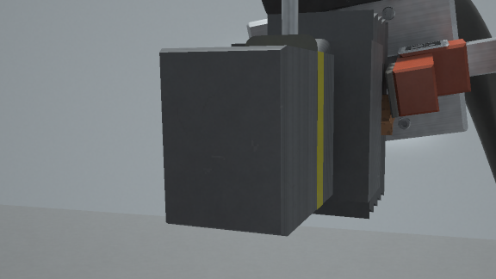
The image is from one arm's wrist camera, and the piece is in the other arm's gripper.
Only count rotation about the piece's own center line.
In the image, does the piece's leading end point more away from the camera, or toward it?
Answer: toward

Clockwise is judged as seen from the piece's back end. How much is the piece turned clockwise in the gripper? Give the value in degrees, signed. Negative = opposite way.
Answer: -9

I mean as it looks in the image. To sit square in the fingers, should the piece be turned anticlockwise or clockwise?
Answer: anticlockwise

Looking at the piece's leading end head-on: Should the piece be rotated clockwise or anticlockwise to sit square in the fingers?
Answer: anticlockwise

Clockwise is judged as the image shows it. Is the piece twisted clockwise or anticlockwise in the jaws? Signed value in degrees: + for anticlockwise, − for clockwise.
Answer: -9
